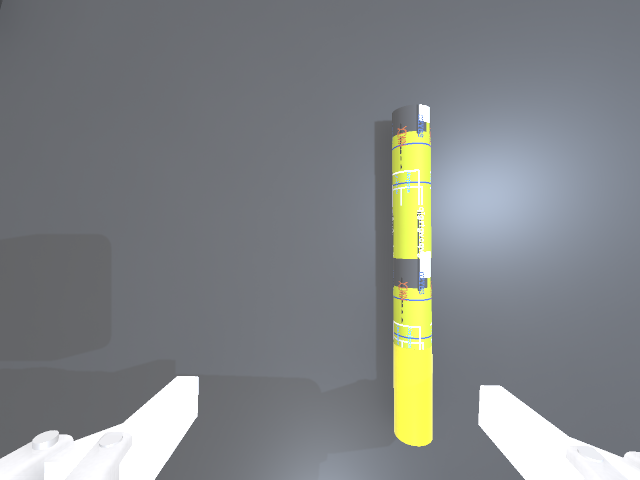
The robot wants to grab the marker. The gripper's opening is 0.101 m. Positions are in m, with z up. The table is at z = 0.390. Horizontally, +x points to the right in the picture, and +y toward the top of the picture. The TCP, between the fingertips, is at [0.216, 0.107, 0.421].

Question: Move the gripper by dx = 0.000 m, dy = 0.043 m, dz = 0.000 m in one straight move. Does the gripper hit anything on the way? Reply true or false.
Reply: false

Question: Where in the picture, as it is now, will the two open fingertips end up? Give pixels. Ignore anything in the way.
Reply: [198, 277] and [481, 286]

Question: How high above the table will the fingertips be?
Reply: 0.031 m

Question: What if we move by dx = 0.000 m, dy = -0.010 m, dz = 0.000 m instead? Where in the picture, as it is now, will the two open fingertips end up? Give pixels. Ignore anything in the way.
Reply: [198, 424] and [478, 433]
